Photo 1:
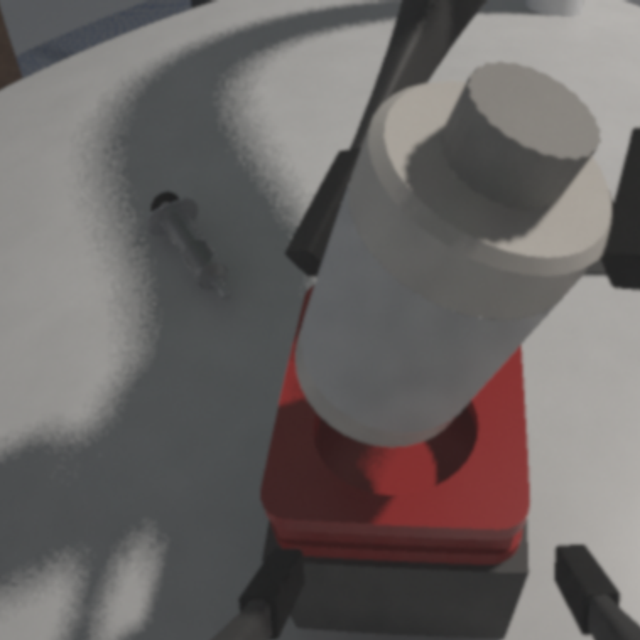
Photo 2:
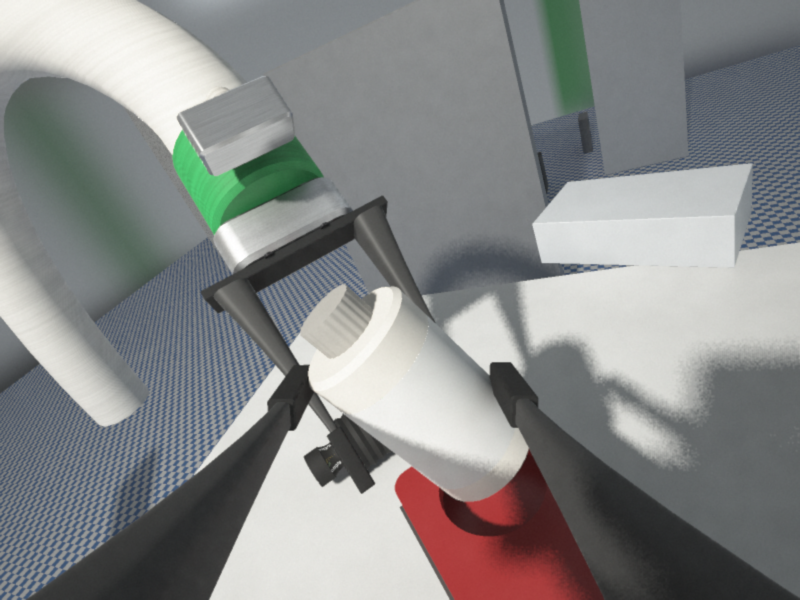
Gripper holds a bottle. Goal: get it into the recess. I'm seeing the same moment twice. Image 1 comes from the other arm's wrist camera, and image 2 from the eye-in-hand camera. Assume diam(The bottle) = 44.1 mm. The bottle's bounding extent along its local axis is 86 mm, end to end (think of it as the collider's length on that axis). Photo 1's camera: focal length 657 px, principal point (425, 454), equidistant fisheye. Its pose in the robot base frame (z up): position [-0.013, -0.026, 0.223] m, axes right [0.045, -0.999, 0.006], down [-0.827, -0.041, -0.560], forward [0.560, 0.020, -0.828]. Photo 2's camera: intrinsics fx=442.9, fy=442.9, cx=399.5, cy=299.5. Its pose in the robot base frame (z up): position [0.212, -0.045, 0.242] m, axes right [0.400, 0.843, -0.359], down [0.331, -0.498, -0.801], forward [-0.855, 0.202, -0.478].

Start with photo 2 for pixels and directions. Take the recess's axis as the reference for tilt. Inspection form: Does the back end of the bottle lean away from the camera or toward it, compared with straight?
The back end leans 6° away from the camera.
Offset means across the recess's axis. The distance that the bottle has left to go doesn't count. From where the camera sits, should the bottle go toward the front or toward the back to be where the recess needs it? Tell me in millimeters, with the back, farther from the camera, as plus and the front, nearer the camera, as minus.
+0.9 mm
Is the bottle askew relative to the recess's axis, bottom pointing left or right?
Right
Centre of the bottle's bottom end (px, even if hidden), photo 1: (381, 367)
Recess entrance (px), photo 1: (395, 423)
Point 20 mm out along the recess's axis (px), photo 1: (393, 375)
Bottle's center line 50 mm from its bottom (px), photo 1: (452, 246)
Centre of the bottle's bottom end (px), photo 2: (485, 448)
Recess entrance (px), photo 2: (490, 482)
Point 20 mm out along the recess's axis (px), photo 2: (477, 451)
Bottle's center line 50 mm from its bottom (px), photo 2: (398, 374)
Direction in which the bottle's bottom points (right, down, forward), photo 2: [0.68, 0.64, 0.35]
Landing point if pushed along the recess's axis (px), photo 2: (498, 481)
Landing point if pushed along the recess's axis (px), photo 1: (384, 418)
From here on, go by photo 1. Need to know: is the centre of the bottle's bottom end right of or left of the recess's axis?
Left
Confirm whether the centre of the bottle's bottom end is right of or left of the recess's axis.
Left
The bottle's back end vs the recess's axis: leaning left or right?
Right
